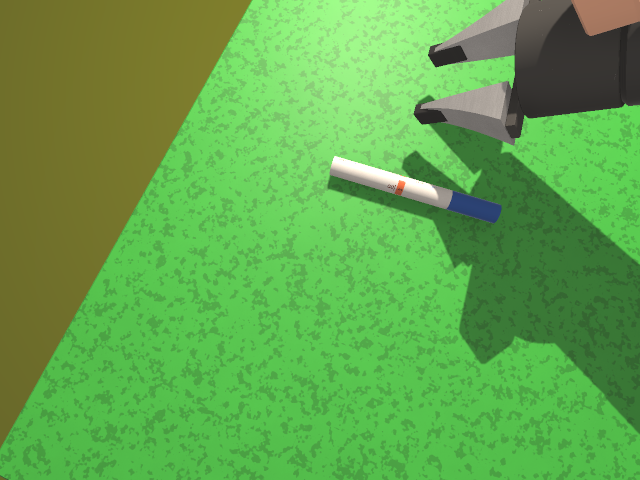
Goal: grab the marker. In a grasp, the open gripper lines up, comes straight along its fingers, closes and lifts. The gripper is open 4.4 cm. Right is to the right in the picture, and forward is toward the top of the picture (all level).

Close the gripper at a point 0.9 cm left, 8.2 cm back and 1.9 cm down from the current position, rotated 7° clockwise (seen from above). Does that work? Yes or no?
Yes
